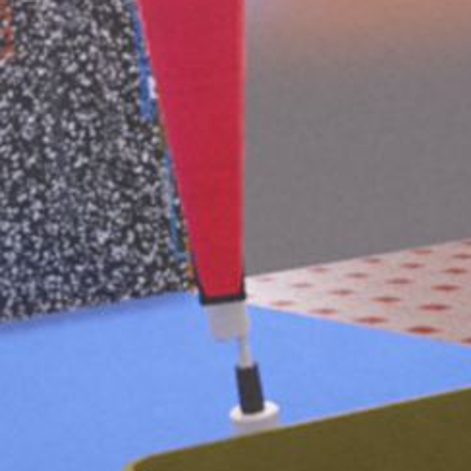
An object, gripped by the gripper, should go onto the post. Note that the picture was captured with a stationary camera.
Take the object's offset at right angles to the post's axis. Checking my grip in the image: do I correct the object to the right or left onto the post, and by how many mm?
Right, 3.4 mm
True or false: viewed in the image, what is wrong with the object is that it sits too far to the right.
False
